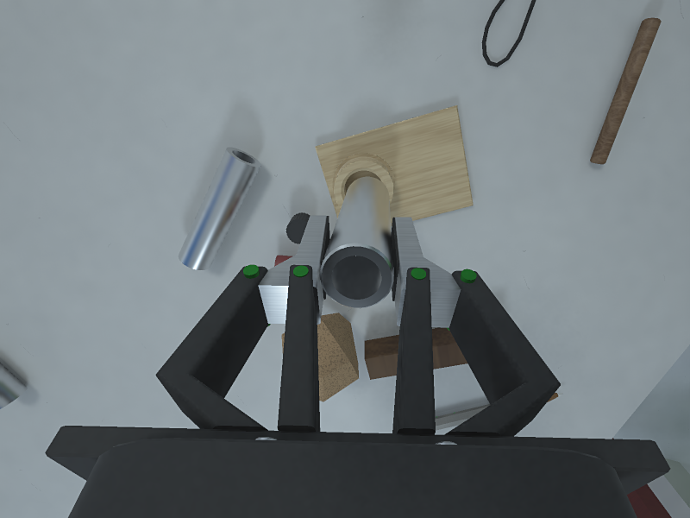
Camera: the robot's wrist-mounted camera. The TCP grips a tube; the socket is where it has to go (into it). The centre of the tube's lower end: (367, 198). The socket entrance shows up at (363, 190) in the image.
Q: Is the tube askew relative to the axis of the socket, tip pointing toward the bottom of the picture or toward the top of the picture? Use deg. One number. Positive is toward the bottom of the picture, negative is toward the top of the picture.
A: -1.5
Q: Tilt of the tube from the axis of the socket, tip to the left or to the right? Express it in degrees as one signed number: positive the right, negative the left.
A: +2.9
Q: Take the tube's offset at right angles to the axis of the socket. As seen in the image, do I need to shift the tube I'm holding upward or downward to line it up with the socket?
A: downward
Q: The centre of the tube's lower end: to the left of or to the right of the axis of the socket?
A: Right
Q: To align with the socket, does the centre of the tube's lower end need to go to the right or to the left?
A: Left
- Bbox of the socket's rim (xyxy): [344, 171, 383, 209]
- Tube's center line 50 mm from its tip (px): (362, 233)
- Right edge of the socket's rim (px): (383, 190)
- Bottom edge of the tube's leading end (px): (367, 218)
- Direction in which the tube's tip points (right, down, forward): [0.07, -0.41, 0.91]
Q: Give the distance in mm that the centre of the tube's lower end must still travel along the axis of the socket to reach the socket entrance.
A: Unclear when looking along the axis: about 17 to 41 mm. A side view would settle it.
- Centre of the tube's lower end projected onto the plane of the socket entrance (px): (366, 182)
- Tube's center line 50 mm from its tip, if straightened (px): (368, 230)
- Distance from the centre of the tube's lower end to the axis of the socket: 5.5 mm
